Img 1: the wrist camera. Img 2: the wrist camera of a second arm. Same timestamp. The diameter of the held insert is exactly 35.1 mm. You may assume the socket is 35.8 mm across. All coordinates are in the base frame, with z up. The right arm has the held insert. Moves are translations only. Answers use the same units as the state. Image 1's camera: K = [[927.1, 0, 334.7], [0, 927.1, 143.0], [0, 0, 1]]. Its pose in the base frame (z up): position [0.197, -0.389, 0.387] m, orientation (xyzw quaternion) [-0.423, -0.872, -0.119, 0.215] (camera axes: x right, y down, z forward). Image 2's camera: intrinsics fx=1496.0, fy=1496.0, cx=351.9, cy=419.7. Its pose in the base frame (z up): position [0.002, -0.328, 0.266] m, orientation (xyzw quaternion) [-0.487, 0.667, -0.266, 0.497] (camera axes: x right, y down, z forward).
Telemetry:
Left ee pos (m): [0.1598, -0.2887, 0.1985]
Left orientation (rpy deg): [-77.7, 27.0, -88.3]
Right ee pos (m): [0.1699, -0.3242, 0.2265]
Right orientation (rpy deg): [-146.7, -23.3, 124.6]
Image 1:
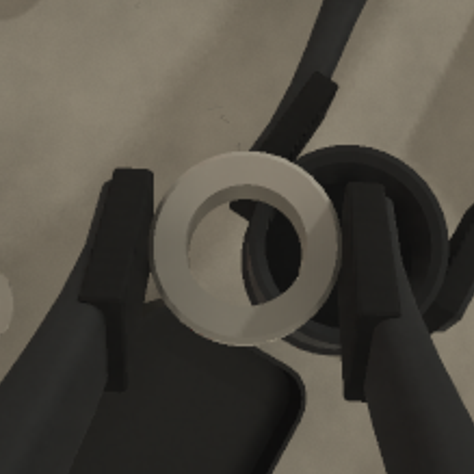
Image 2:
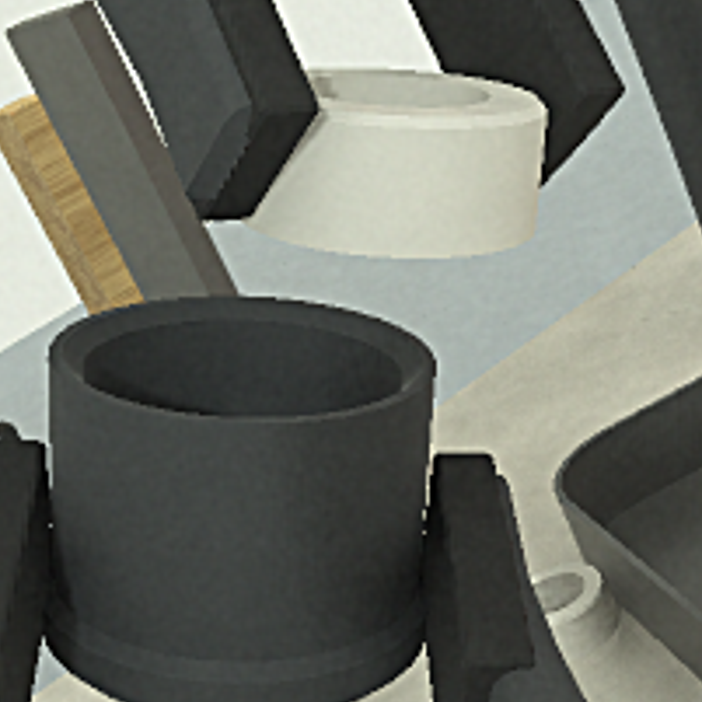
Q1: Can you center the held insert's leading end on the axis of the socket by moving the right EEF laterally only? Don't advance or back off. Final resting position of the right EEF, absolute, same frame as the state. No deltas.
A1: [0.1541, -0.3102, 0.2340]
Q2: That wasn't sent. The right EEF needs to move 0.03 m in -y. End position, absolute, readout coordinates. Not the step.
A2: [0.1699, -0.3542, 0.2265]
